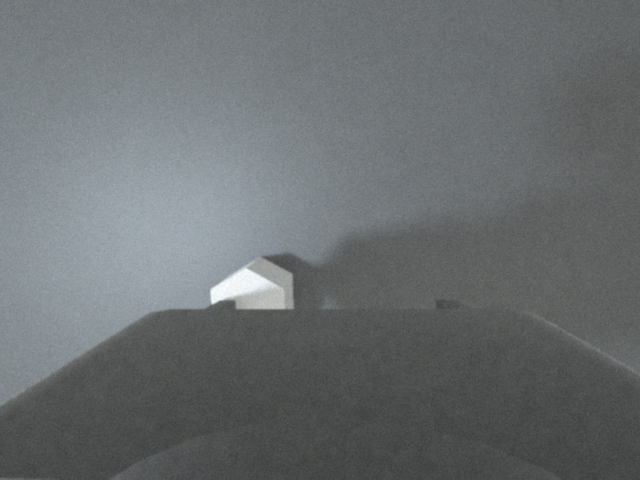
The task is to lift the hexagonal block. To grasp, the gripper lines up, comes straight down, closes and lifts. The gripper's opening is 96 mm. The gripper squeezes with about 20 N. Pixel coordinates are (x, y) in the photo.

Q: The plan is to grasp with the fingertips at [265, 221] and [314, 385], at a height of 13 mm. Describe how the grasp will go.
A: It slips out as the fingers close.
